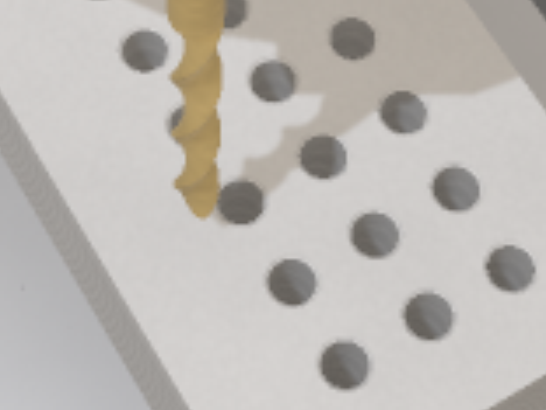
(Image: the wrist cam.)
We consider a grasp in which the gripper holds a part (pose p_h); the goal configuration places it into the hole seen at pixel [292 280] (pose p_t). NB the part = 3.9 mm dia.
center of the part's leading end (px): (196, 199)
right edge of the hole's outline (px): (316, 283)
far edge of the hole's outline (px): (294, 257)
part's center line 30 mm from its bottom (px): (196, 29)
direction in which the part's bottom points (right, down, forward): [0.00, 0.42, 0.91]
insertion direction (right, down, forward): [-0.01, 0.39, 0.92]
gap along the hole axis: 5.4 mm
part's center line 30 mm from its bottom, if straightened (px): (200, 42)
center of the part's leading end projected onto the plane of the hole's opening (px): (195, 221)

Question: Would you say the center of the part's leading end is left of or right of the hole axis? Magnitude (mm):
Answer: left, 8.8 mm

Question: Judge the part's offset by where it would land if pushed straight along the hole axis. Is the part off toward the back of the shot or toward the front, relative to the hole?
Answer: Toward the back

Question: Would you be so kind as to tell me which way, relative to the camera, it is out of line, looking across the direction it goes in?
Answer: Away from the camera

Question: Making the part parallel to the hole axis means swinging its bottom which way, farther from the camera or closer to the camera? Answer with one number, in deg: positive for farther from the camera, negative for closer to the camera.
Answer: +2
